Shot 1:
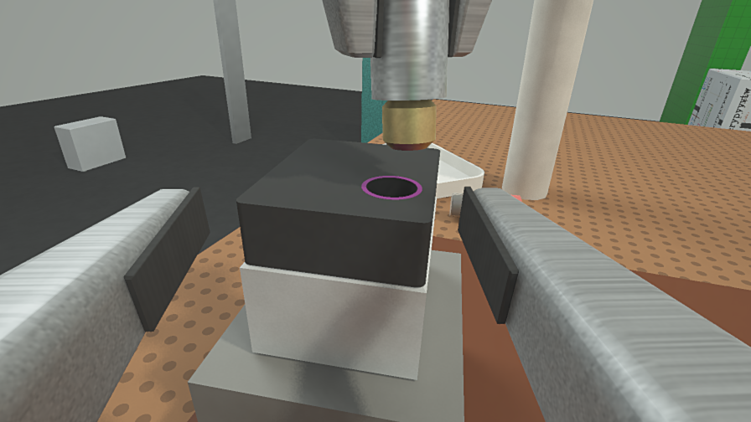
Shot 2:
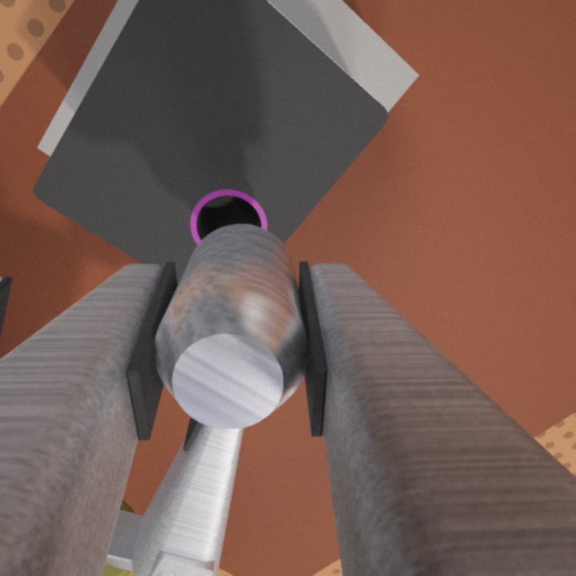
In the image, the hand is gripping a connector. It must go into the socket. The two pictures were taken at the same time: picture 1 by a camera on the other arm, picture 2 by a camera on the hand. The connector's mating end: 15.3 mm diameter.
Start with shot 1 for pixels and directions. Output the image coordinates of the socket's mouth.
[391, 187]
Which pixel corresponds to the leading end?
[409, 147]
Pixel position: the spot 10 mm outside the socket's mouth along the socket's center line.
[393, 155]
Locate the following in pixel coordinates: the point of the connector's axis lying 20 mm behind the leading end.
[408, 75]
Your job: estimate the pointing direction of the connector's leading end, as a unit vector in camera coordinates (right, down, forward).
[0.03, 0.94, 0.33]
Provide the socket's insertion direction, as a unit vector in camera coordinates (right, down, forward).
[-0.03, 0.90, 0.45]
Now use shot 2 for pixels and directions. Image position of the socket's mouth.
[229, 226]
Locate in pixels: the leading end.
[244, 254]
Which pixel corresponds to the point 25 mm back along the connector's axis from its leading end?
[239, 297]
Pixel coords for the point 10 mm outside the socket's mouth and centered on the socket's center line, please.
[226, 243]
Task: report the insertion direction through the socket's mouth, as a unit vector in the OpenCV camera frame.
[-0.04, -0.49, 0.87]
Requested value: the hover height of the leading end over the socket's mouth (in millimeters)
13
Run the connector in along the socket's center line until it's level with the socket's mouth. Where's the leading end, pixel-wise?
[246, 233]
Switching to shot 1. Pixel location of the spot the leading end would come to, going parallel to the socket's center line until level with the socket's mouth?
[406, 186]
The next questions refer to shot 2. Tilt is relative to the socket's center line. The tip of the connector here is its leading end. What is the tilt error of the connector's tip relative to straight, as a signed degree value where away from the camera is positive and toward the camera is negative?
+7.7°
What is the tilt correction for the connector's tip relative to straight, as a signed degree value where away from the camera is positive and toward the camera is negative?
-7.7°
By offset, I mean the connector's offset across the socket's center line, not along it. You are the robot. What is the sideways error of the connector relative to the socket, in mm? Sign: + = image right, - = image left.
+4 mm
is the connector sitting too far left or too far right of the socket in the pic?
too far right
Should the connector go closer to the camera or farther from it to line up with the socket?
Closer
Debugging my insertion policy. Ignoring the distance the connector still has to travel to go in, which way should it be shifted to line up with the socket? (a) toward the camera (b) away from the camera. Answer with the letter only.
a
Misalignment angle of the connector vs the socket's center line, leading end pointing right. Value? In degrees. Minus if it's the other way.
1.1
